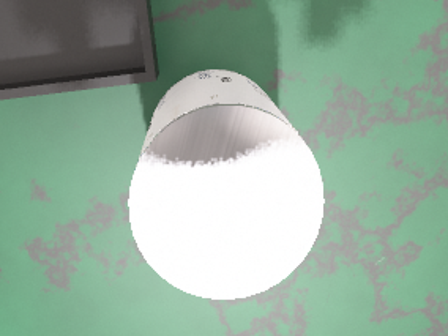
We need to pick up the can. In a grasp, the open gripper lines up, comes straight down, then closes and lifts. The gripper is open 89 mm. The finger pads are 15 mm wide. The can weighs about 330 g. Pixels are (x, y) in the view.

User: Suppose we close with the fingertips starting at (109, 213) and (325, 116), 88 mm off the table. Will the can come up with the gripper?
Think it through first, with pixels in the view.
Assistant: Way in: clear.
The fingers overlap it by 34 mm from their tips.
Width at the pads: 65 mm
Once gripped, the pads press on it head-on.
Weight: about 330 g
Center of mass: (219, 168), 7 mm horizontally from the middle of where it's gripped
The pads can hold that.
Answer: Yes.
